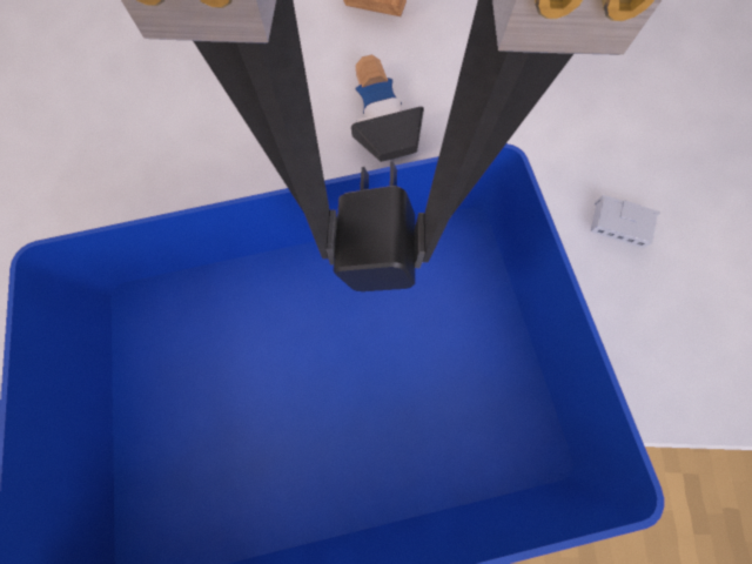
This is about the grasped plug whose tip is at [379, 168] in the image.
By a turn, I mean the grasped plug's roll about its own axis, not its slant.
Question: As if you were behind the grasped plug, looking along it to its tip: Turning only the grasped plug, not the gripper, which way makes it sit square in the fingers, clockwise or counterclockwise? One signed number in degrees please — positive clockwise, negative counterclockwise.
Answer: +18
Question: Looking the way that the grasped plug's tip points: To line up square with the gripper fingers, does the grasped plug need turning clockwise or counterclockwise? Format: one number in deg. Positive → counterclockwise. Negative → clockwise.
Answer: -18
